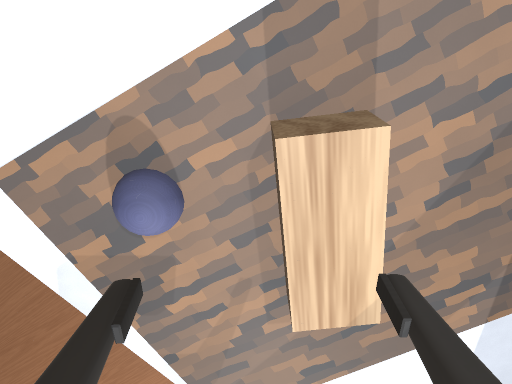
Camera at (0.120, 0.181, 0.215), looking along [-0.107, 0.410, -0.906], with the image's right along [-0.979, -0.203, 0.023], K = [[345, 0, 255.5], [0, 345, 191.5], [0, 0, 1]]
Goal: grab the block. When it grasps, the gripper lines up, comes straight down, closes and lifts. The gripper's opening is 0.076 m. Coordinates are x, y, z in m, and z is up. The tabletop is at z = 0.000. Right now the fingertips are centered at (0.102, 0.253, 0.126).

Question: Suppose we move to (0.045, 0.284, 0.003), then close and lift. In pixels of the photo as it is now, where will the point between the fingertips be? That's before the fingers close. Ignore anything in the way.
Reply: (323, 213)

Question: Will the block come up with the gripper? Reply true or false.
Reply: true

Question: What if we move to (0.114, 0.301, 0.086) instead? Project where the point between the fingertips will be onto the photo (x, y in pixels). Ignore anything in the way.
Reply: (212, 301)

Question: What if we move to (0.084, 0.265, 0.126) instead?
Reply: (302, 318)
